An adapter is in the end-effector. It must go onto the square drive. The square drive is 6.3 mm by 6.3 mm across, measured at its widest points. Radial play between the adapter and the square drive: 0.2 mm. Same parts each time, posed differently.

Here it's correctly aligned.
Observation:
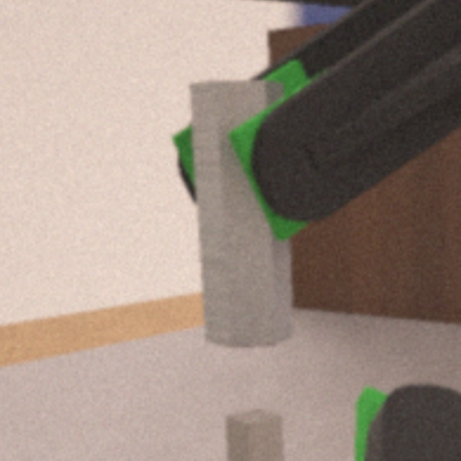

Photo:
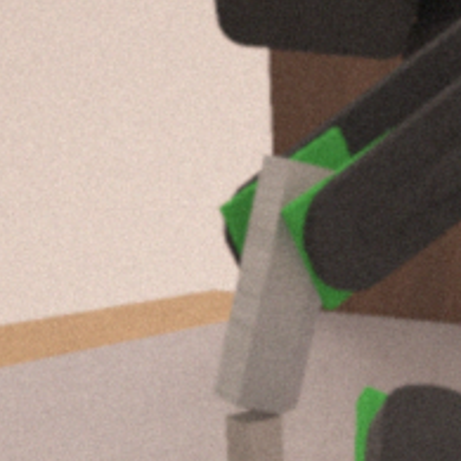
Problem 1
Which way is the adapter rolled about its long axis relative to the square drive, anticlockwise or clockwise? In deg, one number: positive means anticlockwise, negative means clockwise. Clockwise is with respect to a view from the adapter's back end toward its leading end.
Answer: 0.0
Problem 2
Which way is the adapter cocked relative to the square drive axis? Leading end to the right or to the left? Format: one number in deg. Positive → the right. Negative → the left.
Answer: -14.8
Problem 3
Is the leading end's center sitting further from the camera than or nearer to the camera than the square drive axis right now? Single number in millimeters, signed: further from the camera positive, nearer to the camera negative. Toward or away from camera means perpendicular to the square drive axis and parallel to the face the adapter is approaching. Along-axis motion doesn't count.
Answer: 1.6
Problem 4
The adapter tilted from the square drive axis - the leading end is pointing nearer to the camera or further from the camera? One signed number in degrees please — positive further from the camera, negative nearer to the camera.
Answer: -0.4
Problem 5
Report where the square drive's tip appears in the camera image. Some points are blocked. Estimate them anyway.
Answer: [253, 415]

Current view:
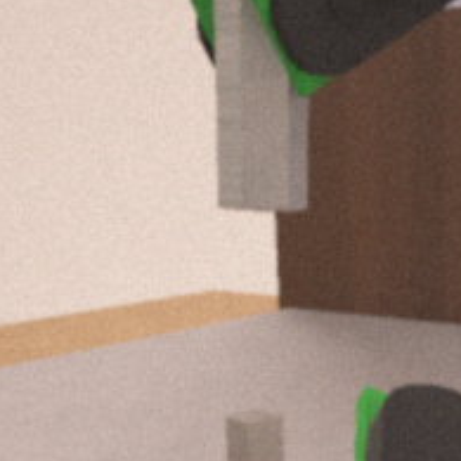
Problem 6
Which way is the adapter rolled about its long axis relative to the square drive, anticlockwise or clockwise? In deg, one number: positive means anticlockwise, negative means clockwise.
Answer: -2.2
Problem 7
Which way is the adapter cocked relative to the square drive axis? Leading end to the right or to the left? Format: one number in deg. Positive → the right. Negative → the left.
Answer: -2.3
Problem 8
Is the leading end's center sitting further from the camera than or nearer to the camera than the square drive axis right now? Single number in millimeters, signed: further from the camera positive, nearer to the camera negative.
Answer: 2.2
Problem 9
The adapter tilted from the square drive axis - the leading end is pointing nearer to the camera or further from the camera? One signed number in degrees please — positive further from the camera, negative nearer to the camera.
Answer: 0.4
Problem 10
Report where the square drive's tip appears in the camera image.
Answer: [253, 415]

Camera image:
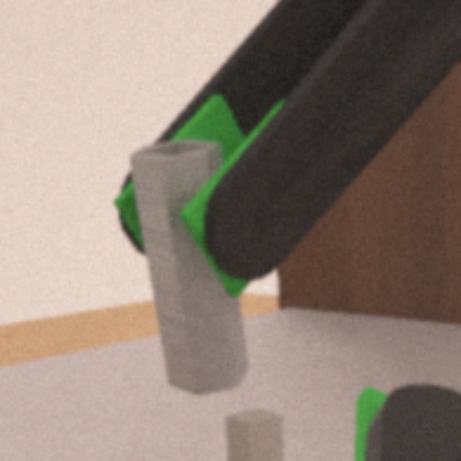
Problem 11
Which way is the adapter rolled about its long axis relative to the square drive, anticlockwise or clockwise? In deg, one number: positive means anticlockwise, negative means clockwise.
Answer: 9.3
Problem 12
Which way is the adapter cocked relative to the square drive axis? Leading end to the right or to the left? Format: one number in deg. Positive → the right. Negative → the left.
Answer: 4.4
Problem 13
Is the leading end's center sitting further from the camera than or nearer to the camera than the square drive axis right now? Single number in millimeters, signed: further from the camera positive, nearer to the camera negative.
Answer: 9.7
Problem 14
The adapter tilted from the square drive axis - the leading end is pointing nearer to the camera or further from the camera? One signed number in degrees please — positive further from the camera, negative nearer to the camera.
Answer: 12.2
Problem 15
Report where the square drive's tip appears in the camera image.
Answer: [253, 415]

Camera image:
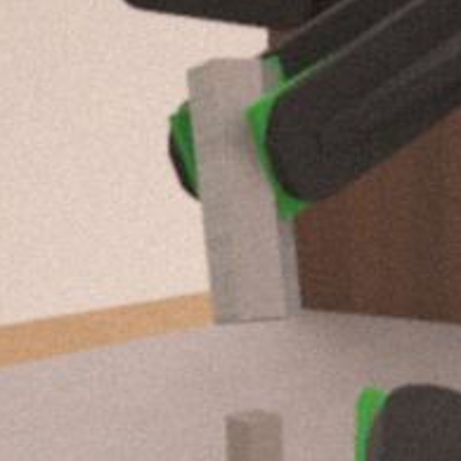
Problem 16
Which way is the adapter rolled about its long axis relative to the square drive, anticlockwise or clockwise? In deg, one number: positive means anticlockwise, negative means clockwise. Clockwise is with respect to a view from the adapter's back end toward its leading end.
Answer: 2.6
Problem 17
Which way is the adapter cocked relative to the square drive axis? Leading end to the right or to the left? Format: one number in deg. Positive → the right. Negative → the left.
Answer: 3.2
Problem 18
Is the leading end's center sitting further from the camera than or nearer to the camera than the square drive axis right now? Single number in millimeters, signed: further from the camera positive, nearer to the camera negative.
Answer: -0.8
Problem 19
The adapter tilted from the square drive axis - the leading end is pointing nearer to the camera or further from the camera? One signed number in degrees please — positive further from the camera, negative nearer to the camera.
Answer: -9.8
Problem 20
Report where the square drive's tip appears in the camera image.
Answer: [253, 415]

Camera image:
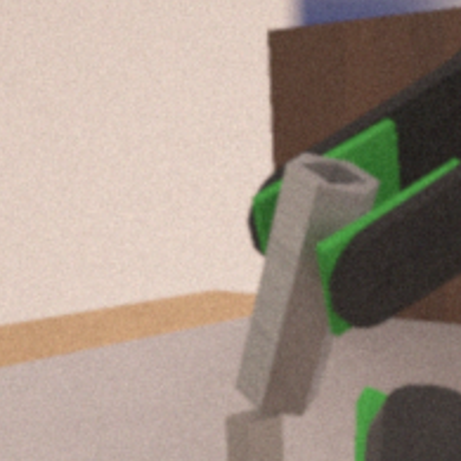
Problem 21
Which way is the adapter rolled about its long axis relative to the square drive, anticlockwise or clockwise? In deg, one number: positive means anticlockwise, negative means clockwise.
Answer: 2.6
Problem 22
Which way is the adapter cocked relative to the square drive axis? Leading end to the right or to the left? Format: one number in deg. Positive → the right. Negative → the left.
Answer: -14.0
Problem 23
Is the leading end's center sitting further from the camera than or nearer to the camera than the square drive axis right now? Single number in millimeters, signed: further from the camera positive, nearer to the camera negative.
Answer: 2.4
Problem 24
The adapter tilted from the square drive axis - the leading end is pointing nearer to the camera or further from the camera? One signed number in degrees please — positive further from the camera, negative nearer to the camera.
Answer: 19.9
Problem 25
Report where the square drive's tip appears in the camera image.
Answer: [253, 415]

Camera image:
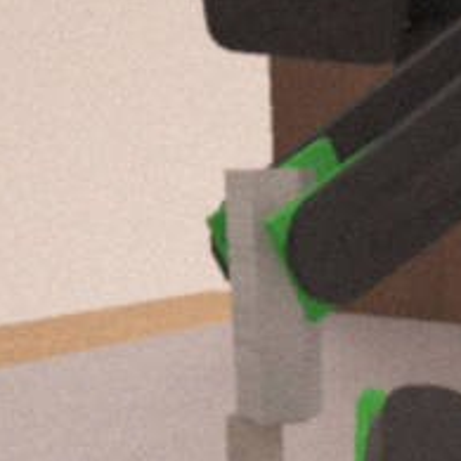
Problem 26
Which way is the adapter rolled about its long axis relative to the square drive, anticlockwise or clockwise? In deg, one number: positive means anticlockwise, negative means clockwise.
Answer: 0.0
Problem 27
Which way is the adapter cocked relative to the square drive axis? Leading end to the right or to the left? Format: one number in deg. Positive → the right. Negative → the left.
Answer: 0.0
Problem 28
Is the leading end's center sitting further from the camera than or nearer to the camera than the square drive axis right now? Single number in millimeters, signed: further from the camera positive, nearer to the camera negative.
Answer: -0.9
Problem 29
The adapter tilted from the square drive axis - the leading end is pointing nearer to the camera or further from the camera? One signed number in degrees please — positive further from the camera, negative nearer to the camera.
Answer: 0.0
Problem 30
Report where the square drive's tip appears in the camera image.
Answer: [253, 415]

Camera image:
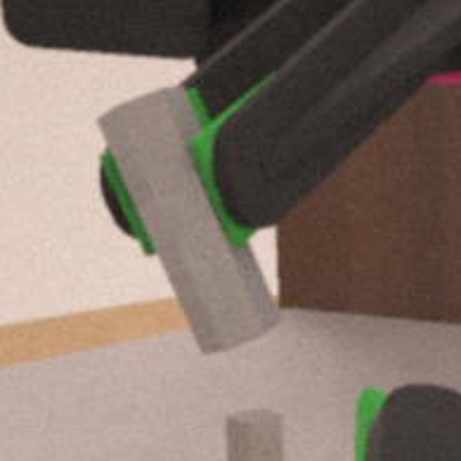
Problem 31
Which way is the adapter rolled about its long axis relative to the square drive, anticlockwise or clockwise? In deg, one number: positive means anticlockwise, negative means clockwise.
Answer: -0.3
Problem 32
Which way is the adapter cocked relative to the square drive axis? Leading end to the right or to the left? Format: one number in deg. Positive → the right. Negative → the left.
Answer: 20.6
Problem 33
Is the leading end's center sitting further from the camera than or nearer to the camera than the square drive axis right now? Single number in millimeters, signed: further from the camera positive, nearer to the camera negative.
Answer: 1.4
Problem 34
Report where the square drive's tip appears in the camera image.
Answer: [253, 415]
